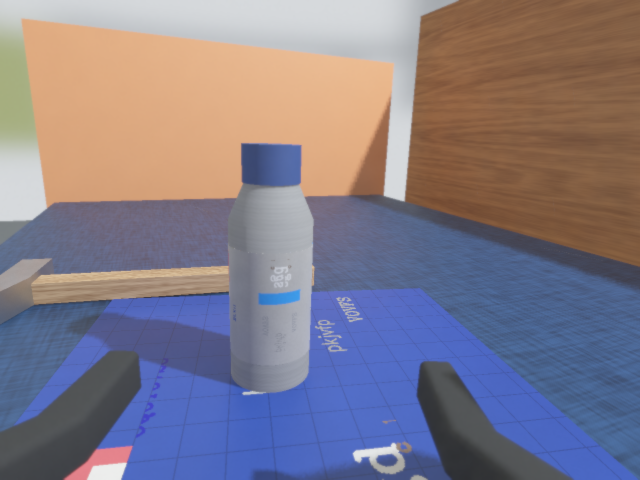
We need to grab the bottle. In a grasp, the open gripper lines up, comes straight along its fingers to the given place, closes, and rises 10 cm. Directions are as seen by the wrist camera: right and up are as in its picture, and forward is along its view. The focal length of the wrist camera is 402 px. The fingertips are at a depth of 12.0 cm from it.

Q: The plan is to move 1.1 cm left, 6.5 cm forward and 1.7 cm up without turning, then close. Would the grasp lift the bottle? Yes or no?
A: No
